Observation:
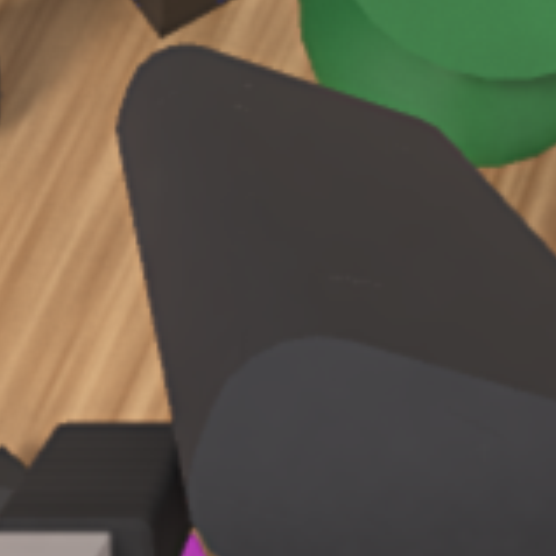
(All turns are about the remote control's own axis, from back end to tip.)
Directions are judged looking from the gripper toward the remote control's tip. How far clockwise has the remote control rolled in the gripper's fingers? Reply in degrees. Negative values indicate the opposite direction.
22
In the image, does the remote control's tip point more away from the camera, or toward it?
Away
